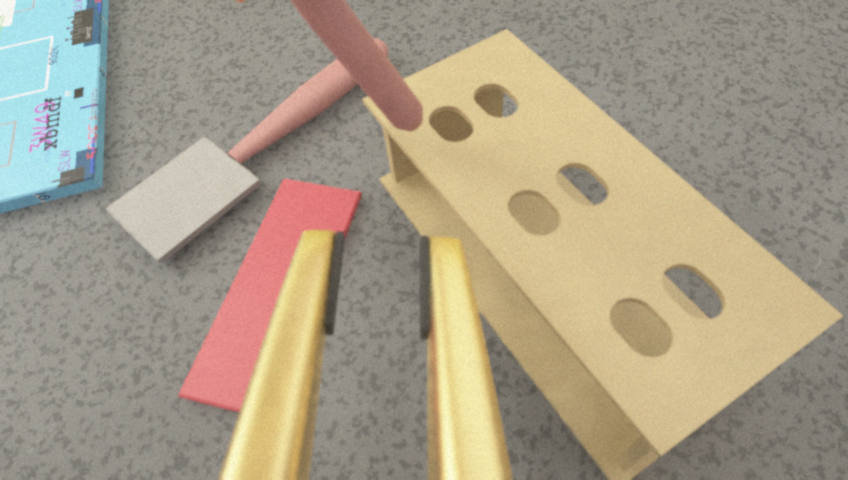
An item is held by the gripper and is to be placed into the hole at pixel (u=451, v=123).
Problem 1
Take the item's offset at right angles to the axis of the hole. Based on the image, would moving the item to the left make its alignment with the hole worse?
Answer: Yes

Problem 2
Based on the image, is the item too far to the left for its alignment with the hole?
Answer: Yes

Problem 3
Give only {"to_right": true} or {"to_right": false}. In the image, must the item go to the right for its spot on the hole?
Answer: {"to_right": true}

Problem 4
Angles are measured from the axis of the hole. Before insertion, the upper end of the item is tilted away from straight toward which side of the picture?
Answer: Left

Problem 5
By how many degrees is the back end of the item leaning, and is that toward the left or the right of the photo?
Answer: 24.1°, toward the left.

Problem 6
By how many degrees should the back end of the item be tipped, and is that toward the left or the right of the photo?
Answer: 24.1°, toward the right.

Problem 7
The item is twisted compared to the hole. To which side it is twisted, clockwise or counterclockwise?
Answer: Clockwise

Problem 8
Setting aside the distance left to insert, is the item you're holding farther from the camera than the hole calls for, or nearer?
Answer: Nearer
